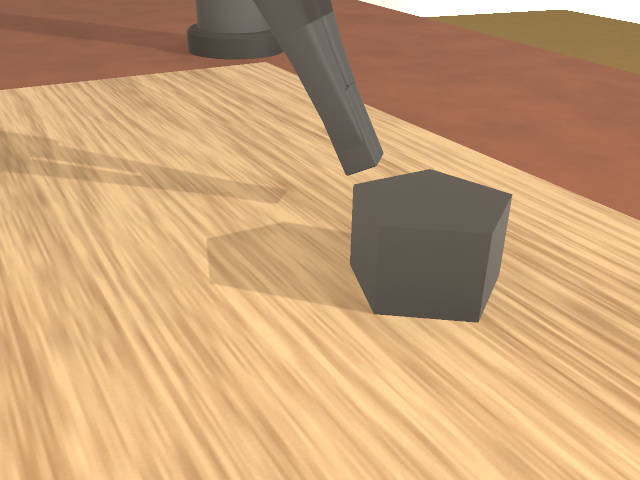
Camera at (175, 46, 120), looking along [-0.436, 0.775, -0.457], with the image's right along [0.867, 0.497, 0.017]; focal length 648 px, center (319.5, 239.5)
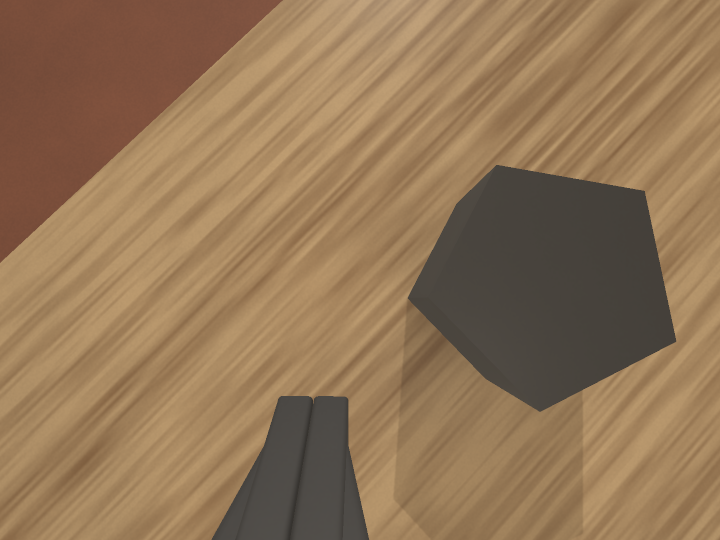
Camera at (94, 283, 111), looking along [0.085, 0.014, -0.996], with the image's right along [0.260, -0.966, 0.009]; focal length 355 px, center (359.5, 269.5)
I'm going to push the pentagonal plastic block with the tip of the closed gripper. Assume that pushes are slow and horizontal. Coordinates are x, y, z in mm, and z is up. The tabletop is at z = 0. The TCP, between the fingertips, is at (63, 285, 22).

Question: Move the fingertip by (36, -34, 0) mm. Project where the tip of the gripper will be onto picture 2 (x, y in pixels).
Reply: (484, 313)

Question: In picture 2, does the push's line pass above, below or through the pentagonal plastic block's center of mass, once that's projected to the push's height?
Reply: Through it

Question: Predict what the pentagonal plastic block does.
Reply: It slides along with almost no turn.
